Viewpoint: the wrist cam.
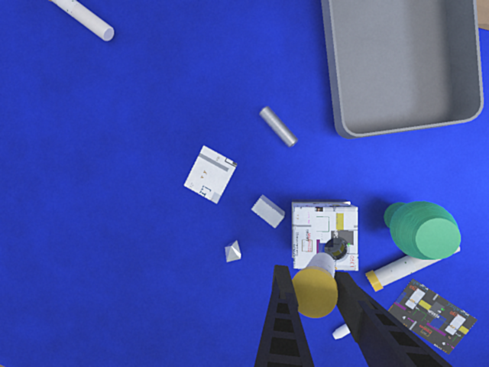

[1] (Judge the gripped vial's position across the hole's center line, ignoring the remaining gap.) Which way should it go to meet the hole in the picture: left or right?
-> Right
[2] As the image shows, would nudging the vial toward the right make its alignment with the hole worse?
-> No
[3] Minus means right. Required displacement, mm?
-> -19.0 mm
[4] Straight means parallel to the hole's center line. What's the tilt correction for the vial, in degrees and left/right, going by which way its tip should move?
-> 8° left
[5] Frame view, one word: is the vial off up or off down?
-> up
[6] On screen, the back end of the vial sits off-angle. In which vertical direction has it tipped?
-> Up
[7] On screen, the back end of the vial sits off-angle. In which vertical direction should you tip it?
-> Down
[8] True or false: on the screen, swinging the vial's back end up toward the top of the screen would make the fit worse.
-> True
